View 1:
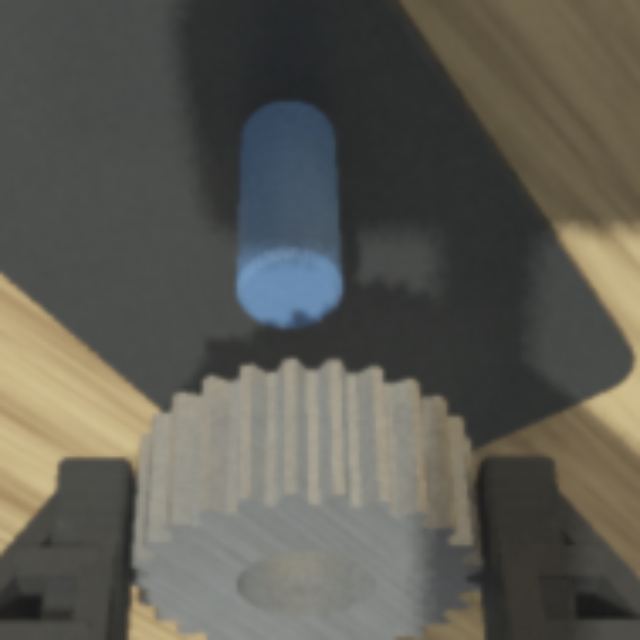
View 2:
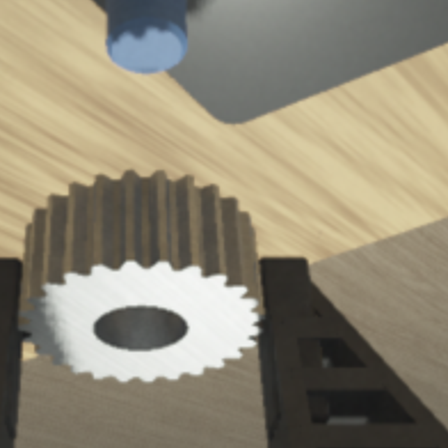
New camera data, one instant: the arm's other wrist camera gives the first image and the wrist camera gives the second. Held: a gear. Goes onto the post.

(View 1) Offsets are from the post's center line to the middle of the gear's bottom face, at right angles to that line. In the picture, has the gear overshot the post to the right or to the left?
It has overshot to the right.

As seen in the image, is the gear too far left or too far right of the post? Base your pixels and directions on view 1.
Too far right

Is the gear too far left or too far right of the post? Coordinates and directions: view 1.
right

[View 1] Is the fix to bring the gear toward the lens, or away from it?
Away from the lens, 5 mm.

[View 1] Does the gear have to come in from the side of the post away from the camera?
No

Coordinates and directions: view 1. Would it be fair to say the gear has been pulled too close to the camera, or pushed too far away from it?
pulled

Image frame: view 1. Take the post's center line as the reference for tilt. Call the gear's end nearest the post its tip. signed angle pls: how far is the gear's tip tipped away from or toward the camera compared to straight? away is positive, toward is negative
-7°
